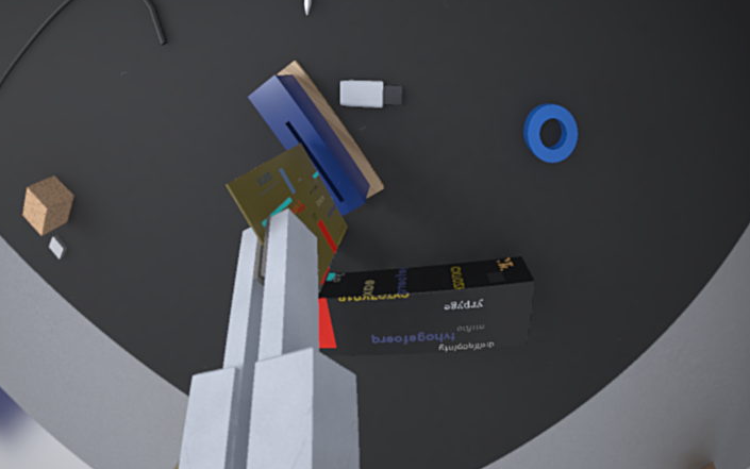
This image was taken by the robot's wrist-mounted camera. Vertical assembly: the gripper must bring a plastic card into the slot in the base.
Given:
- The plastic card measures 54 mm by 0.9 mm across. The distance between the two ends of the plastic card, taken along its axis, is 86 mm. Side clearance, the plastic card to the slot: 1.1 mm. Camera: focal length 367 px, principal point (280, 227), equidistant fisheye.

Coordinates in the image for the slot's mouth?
(315, 162)

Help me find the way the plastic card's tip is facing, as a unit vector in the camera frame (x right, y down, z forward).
[0.34, -0.37, 0.87]

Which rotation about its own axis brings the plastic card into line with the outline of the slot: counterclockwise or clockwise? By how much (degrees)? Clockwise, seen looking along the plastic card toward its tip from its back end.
5° counterclockwise

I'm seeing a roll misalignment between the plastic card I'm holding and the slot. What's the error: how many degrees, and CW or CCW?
5° CW

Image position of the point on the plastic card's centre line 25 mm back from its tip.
(312, 199)

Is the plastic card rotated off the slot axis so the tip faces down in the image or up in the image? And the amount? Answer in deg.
1° down

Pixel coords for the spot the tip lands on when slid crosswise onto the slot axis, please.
(311, 165)

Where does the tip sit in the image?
(324, 185)

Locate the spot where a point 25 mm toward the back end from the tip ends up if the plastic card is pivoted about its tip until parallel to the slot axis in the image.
(313, 200)

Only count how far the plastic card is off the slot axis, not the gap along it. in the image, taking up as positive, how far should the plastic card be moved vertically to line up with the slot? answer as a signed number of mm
+10.8 mm

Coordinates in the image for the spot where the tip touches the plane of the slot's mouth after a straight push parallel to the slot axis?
(327, 181)

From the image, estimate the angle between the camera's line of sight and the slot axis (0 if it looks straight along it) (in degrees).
19

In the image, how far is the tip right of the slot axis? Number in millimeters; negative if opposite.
7.4
